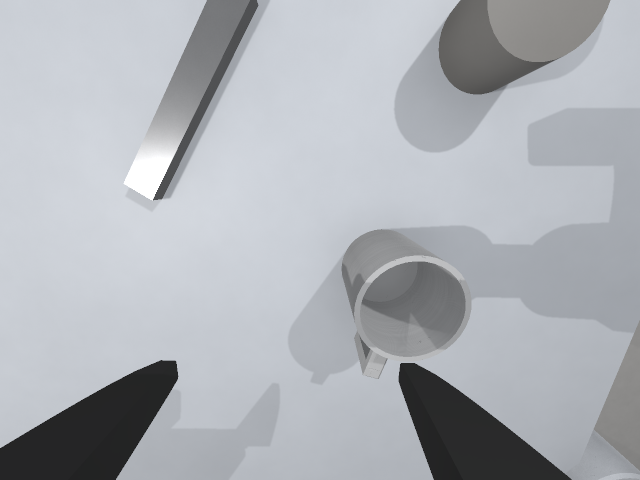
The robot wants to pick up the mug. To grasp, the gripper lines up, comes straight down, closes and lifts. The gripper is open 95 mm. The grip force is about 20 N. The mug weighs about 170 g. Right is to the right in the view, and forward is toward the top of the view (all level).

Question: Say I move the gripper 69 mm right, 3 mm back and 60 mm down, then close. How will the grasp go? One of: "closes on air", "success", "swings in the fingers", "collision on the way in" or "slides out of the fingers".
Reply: success

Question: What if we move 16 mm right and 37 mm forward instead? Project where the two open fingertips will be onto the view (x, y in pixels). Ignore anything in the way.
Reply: (205, 288) and (446, 292)

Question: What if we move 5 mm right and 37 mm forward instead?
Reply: (176, 288) and (418, 292)
